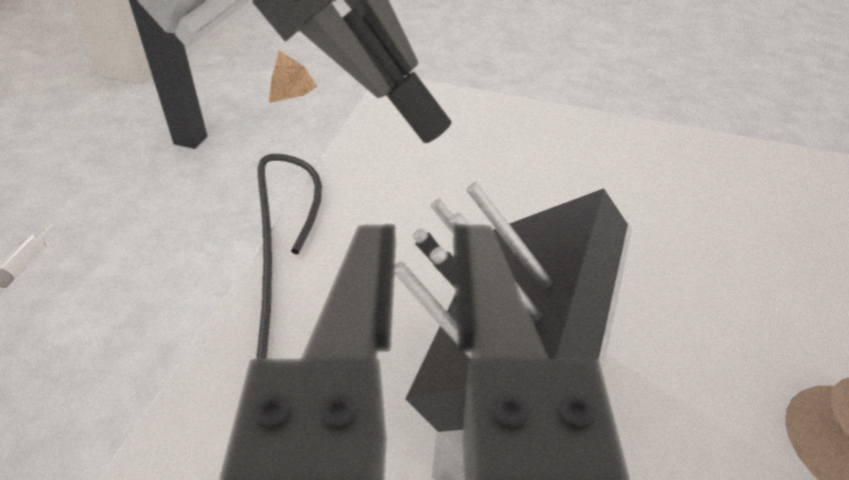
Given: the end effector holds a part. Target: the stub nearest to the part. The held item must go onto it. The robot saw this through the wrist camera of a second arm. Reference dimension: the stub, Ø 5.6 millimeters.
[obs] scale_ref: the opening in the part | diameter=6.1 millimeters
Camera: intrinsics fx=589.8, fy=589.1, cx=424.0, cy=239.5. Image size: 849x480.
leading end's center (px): (437, 132)
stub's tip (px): (471, 186)
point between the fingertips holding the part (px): (399, 81)
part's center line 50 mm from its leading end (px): (353, 23)
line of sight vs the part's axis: 77 degrees
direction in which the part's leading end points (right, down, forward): [0.61, 0.72, 0.35]
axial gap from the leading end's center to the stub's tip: 25.8 mm
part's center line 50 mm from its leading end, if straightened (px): (354, 23)
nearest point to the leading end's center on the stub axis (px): (432, 136)
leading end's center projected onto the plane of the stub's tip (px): (476, 182)
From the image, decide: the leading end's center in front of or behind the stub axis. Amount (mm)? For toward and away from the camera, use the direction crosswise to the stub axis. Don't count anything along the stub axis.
in front, 0.6 mm
